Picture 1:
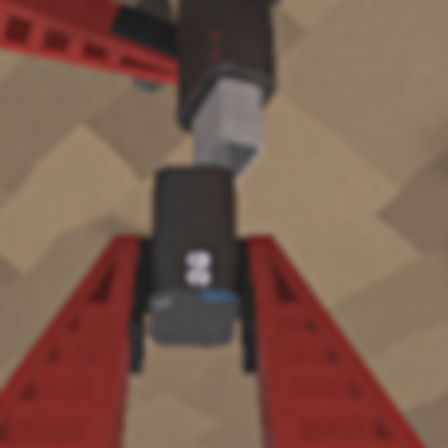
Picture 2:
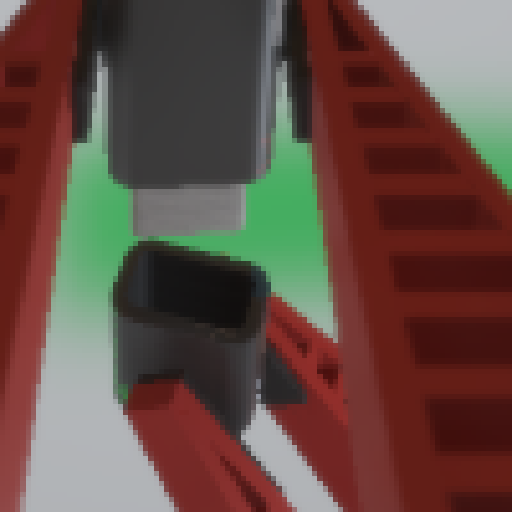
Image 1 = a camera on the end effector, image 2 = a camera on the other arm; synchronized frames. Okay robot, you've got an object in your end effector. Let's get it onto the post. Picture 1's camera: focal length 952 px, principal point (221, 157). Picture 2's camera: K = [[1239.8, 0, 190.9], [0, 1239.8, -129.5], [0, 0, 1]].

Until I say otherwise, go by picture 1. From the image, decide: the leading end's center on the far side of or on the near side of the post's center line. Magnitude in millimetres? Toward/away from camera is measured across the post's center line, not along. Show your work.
Picture 1: leading end at (193, 197), post at (226, 164)
Picture 2: leading end at (191, 289), post at (186, 210)
Let g be the gap along the axis, d the offset away from picture 1's camera, and s the offset to the right in picture 1
s ≈ -6.1 mm
In picture 1 it looks 5.8 mm out along the axis: 0.83 g + 0.56 d + 0.01 s = 5.8
In picture 2 it looks 1.0 mm across the axis (right is positive): -0.95 d + 0.3 s = 1.0
Solving: g = 9.1 mm, d = -3.0 mm
So: 3.0 mm to the near side

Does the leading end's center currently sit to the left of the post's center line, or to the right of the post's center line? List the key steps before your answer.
Leading end at (193, 197), post at (226, 164)
Gap along the axis ≈ 9.0 mm
Pushed straight on, it lands at (193, 155)
Its miss has a component of 33.1 px left
Scale that way ≈ 5.39 px/mm
Offset = 33.1 / 5.39 = 6.1 mm
So: left

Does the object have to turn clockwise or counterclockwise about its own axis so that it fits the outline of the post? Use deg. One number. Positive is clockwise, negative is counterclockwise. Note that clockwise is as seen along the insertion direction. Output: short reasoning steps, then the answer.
Across its leading end, its midline runs from (153, 197) to (233, 198)
Matched to the post, that would run from (155, 189) to (230, 205)
So it's rolled about 20° counterclockwise
So: +20
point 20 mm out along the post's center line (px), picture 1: (228, 260)
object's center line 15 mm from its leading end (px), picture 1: (193, 273)
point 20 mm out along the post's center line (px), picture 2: (184, 295)
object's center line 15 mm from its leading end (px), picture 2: (189, 349)
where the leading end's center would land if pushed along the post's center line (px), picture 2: (192, 249)
